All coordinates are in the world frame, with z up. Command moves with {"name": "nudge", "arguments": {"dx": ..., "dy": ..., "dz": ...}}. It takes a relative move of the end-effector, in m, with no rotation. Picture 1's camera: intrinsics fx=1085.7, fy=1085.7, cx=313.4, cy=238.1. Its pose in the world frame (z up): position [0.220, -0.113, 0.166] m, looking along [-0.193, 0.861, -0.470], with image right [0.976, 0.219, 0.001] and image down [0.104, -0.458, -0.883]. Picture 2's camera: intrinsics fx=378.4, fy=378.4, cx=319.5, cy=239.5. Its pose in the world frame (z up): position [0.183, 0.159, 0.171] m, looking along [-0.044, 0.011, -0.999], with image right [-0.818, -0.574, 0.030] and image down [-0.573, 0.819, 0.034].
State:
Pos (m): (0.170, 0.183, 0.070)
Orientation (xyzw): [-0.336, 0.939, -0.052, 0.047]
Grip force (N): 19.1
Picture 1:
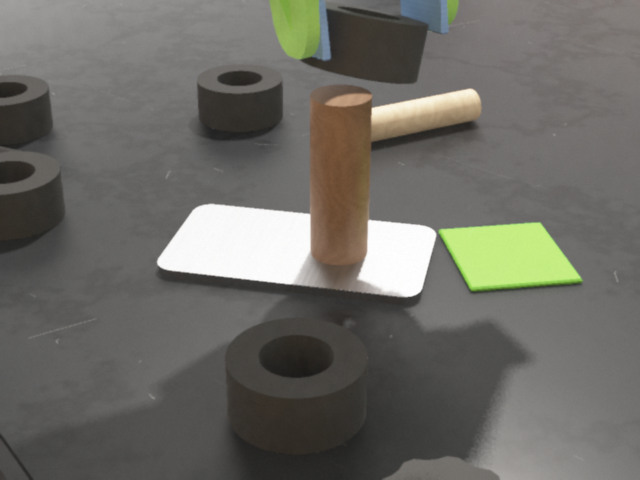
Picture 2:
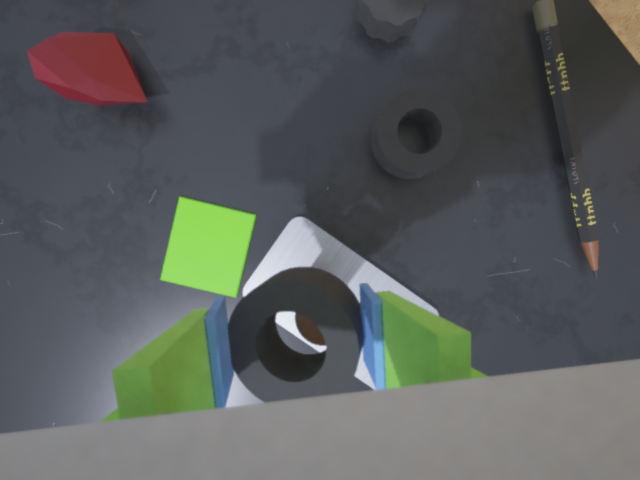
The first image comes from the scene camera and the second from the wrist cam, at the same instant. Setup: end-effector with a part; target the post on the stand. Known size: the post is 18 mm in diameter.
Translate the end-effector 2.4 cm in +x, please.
{"name": "nudge", "arguments": {"dx": 0.024, "dy": 0.000, "dz": 0.000}}

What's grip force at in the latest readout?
19.1 N
